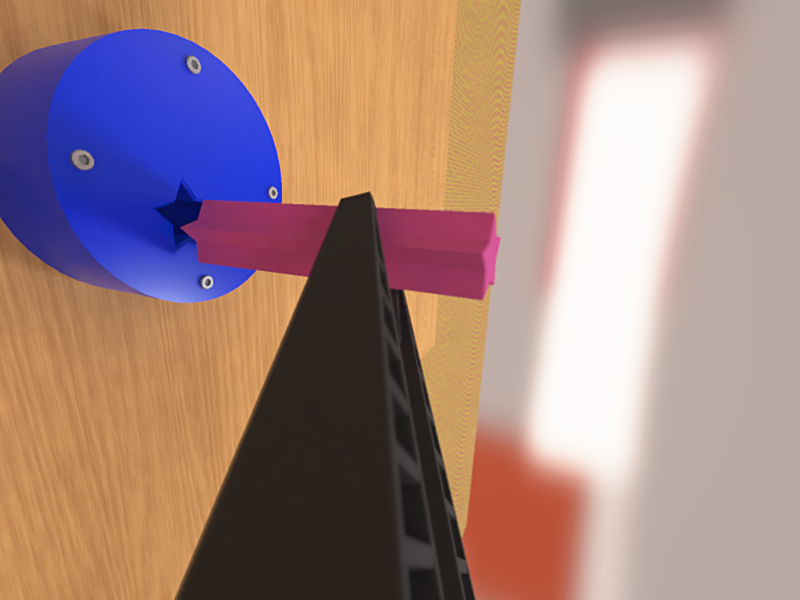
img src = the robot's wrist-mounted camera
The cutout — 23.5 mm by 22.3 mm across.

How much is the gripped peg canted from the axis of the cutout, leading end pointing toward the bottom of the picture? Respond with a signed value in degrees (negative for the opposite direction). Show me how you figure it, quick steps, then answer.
Leading end at (208, 232)
50 mm back along its center line: (319, 242)
If it were straight, that would be at (319, 243)
The difference has a component of 0.5 px toward the top of the picture
At about 3.12 px/mm, that's 0.5 / 3.12 = 0.2 mm
Its back end leans asin(0.2 / 50) = 0° that way
=> 0
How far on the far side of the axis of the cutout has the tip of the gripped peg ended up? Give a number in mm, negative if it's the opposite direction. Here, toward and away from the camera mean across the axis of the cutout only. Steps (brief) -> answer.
Leading end at (208, 232), cutout at (189, 216)
Gap along the axis ≈ 6.6 mm
Pushed straight in, it lands at (196, 231)
Its miss has a component of 6.8 px further from the camera
Scale that way ≈ 2.36 px/mm
Offset = 6.8 / 2.36 = 2.9 mm
=> +2.9
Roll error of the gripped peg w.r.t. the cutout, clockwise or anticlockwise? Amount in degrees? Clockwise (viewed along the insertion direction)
Anticlockwise, 1°
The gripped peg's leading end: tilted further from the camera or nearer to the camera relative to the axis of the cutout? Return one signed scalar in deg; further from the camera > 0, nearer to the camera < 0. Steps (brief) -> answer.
If it were straight, the gripped peg would be seen about 40° from end-on
It's seen about 40° from end-on
Its back end leans 40 - 40 = 0°
=> 0
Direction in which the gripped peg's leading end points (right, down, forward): [-0.91, -0.14, 0.39]
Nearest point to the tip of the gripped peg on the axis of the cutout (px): (201, 217)
